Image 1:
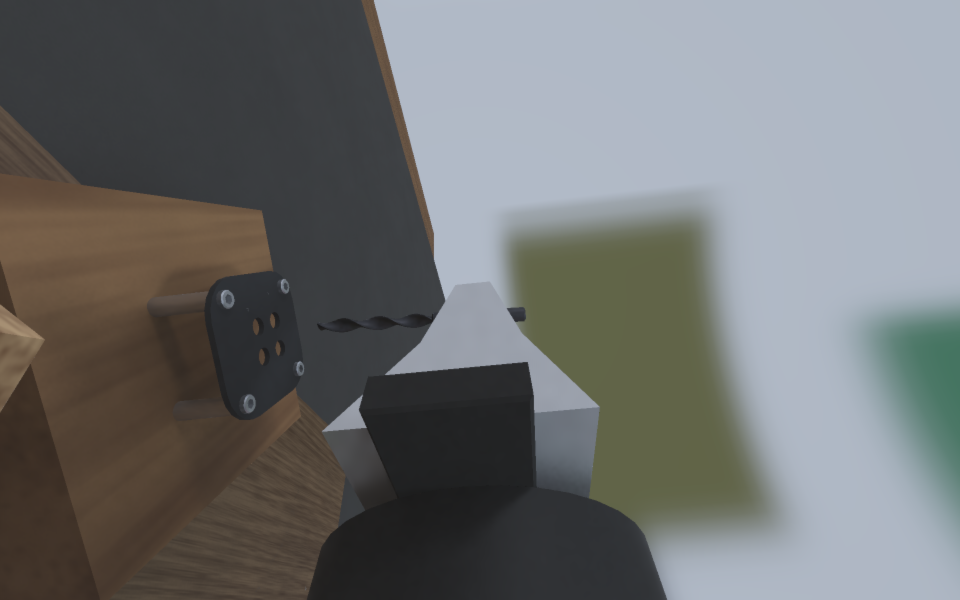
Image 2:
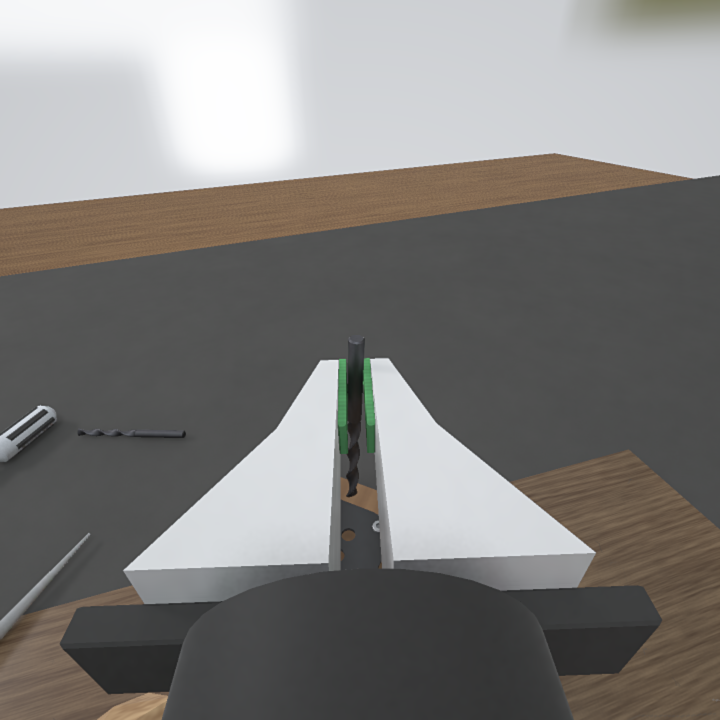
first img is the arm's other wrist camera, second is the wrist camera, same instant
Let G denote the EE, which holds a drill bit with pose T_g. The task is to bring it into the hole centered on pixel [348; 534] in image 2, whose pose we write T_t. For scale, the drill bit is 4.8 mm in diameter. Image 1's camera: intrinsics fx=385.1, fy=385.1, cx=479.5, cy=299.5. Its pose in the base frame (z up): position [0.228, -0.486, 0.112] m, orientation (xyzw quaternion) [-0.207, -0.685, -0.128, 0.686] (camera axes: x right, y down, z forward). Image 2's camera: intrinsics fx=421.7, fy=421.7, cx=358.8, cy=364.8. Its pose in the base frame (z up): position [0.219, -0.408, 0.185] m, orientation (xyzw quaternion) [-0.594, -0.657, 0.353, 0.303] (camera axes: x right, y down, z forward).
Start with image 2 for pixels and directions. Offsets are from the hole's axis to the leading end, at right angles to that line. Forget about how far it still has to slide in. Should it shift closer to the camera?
Yes
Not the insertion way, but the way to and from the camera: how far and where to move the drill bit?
11 mm closer to the camera
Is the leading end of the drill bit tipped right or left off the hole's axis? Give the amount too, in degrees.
Left, 3°
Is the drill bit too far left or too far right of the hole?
right
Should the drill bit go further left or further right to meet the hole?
left
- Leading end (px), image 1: (320, 326)
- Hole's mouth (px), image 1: (280, 348)
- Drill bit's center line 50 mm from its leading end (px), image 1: (469, 317)
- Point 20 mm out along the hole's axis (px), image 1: (344, 341)
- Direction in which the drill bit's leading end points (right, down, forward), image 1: [-1.00, 0.06, 0.00]
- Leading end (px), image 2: (351, 494)
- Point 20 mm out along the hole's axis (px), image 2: (346, 499)
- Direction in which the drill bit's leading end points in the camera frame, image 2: [-0.03, 0.82, 0.57]
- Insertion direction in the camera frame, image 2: [0.02, 0.82, 0.57]
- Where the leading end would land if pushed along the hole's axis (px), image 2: (352, 508)
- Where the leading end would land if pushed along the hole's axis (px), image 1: (295, 329)
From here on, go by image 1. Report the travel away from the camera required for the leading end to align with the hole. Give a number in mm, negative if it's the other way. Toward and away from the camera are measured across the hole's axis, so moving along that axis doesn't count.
-10
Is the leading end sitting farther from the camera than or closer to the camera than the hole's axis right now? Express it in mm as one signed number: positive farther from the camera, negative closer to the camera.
10
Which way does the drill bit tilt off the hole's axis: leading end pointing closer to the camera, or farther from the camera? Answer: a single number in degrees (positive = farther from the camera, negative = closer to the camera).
-1
